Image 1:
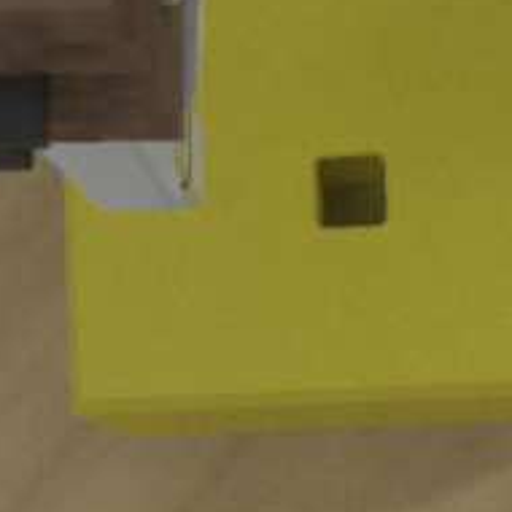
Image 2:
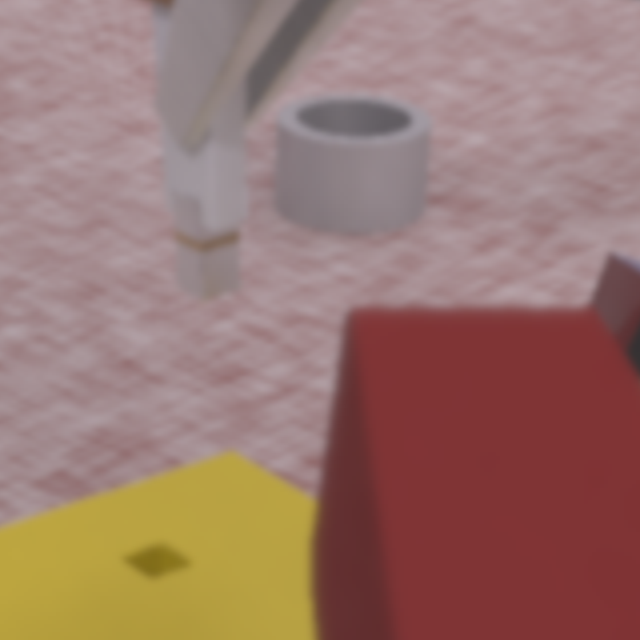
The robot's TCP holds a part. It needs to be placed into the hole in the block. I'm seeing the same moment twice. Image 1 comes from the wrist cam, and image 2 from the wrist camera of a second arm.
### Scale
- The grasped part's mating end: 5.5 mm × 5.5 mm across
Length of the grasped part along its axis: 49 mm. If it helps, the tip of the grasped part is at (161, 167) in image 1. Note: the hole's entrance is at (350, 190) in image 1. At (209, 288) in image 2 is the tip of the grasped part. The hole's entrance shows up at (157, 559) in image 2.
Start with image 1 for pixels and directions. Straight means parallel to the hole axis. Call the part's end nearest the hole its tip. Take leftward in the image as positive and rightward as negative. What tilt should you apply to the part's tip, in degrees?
-3°
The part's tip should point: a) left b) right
b
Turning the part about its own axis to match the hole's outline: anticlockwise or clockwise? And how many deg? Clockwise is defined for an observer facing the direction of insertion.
anticlockwise, 2 deg
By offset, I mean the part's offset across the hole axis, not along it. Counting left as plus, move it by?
-10.6 mm
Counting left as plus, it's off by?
10.6 mm
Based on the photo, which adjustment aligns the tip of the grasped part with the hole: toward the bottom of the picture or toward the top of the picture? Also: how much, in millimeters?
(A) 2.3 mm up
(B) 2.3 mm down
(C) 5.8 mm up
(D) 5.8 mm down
C
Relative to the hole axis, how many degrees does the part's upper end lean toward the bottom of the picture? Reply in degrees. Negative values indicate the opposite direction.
2
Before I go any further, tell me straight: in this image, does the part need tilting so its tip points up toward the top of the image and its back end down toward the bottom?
No
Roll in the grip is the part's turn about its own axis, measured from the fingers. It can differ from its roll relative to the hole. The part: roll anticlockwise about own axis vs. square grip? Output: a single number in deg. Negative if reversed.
0
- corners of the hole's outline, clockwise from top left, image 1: (314, 157), (384, 153), (386, 224), (316, 228)
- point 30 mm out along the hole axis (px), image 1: (319, 72)
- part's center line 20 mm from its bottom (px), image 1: (103, 74)
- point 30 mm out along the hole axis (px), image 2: (161, 321)
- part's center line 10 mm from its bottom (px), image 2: (205, 205)
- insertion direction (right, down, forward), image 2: [-0.01, 0.87, 0.49]
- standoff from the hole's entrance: 29.4 mm
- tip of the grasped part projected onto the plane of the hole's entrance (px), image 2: (202, 515)
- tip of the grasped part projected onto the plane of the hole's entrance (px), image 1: (229, 259)
